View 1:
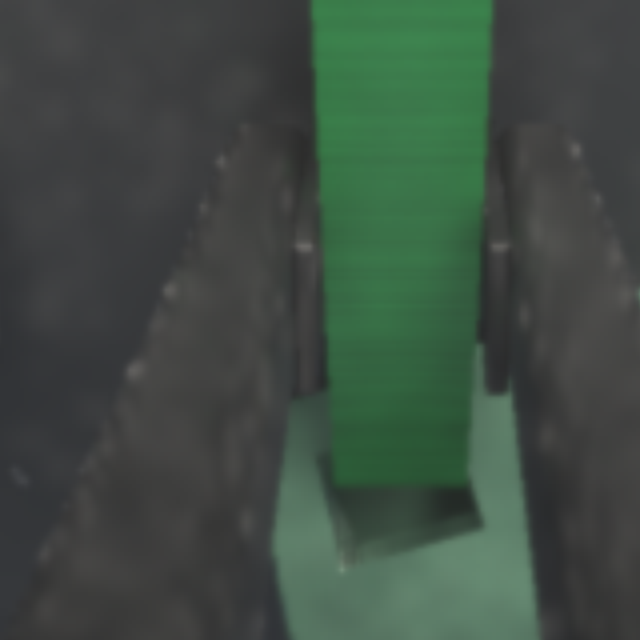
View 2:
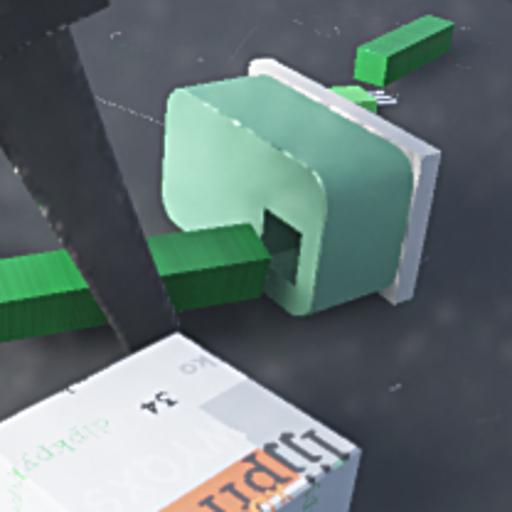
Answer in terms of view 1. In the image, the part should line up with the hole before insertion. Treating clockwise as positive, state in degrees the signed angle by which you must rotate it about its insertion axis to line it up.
-12.6°
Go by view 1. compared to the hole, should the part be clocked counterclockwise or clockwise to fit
counterclockwise
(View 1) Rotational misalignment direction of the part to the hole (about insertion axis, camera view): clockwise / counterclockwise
clockwise
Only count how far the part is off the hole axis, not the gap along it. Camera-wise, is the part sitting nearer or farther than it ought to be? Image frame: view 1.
farther
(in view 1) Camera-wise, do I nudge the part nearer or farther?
nearer
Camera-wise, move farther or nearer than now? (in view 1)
Nearer
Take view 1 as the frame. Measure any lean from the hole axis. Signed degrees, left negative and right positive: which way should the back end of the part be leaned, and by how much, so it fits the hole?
-11.8°
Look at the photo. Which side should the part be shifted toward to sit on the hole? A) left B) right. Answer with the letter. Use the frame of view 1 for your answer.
A
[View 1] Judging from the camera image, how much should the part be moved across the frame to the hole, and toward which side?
2.1 mm toward the left
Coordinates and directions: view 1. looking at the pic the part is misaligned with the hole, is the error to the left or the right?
to the right
